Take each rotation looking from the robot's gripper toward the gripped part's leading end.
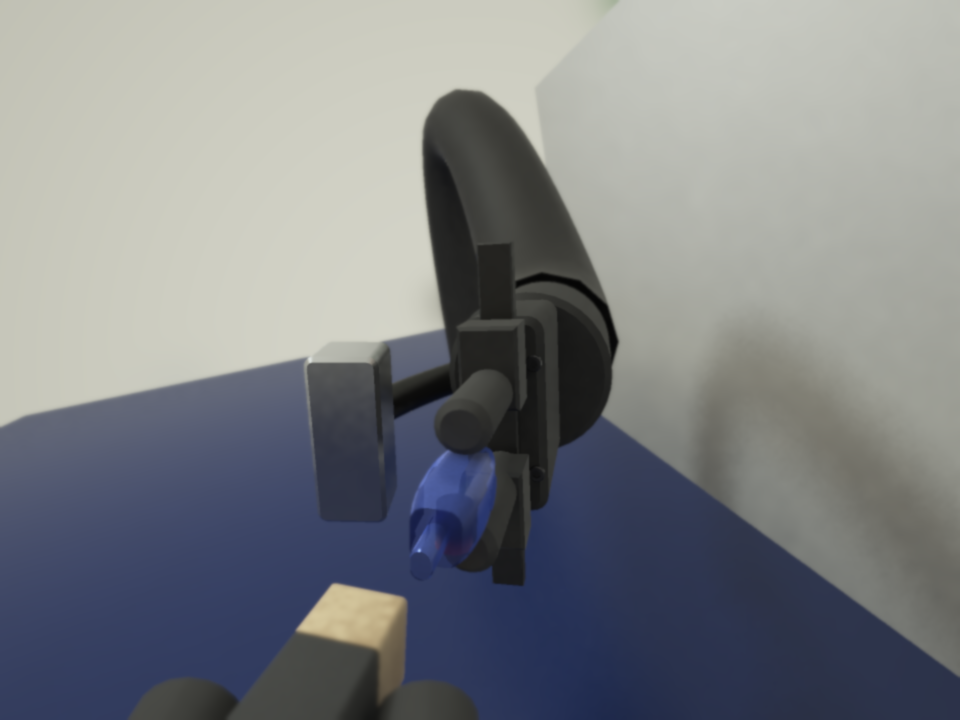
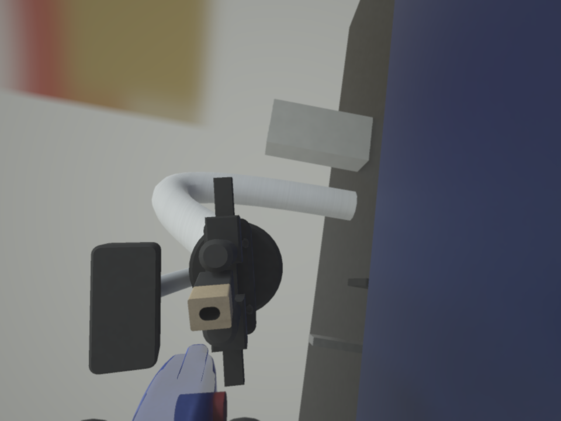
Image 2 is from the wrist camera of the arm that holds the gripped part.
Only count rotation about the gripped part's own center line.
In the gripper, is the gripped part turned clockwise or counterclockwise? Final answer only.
counterclockwise
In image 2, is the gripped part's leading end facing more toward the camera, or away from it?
away
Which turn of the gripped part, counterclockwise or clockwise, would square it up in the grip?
clockwise
